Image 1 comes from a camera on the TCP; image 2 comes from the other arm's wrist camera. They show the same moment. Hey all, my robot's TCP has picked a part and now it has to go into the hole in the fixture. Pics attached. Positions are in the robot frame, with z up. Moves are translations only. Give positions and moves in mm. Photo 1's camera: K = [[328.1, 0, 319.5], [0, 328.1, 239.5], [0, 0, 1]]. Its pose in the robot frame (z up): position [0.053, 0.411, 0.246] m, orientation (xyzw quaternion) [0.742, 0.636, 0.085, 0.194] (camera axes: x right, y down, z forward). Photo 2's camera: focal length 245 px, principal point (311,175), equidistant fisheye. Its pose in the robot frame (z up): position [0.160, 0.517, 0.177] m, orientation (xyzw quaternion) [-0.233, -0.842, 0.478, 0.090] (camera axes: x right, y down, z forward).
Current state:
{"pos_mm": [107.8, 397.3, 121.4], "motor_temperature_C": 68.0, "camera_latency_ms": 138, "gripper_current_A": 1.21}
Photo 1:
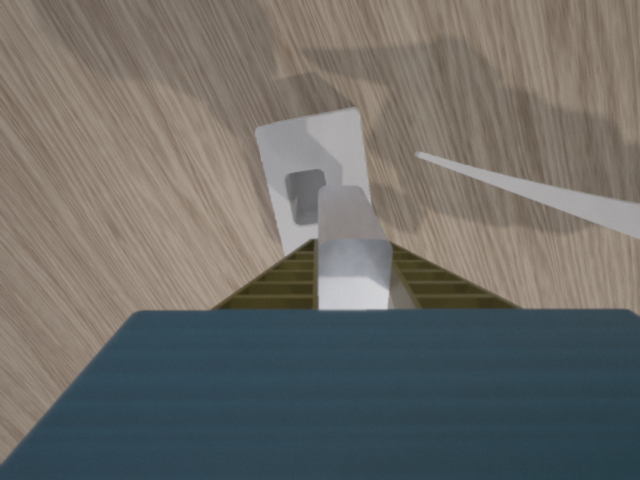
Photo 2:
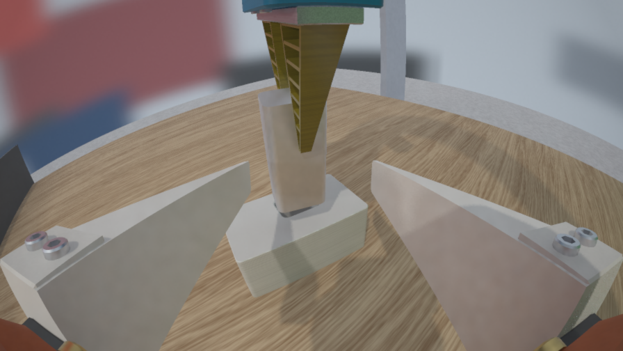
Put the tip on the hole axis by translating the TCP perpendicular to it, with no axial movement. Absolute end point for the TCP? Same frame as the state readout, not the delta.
[101.6, 377.2, 121.4]

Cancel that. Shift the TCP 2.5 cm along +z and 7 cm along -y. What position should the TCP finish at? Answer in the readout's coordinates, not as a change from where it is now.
[107.8, 327.3, 146.4]

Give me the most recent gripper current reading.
1.21 A
